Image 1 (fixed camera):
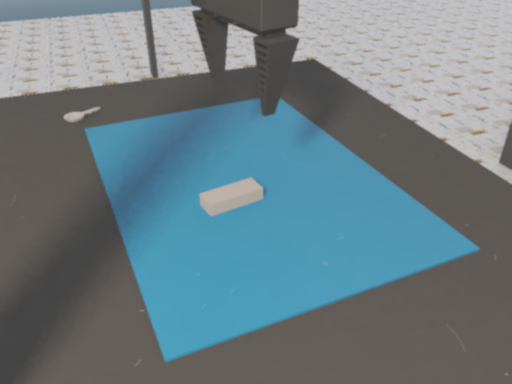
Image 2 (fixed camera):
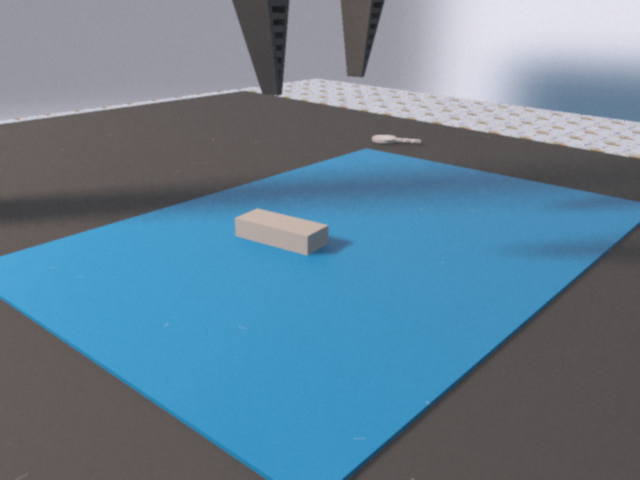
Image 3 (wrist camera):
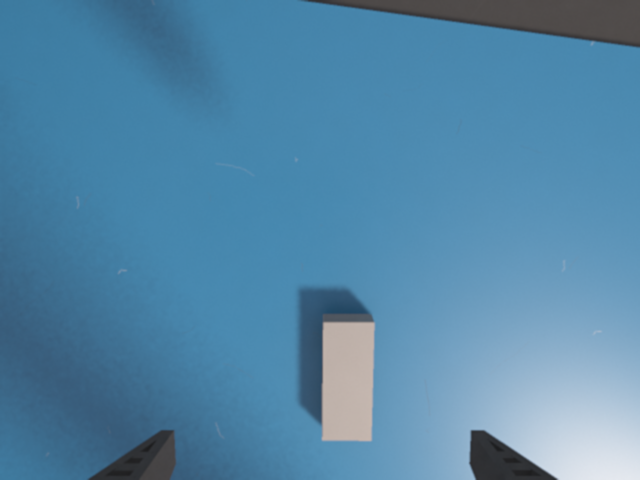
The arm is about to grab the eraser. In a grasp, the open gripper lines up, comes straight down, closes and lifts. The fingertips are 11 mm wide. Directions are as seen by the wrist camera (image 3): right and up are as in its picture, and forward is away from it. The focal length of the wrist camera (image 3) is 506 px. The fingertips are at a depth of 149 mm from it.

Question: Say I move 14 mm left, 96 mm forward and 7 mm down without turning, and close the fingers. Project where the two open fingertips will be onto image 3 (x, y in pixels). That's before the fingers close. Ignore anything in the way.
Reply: (202, 380) and (381, 379)

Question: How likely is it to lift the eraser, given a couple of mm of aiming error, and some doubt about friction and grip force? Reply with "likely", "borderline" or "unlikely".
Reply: likely

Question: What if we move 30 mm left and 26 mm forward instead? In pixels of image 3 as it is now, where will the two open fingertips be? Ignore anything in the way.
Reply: (111, 416) and (362, 416)

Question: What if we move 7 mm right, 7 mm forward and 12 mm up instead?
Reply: (203, 398) and (485, 397)

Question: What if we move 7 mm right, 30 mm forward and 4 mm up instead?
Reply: (218, 401) and (463, 400)

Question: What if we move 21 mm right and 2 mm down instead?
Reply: (246, 455) and (541, 455)

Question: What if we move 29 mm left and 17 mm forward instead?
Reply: (103, 425) and (367, 425)
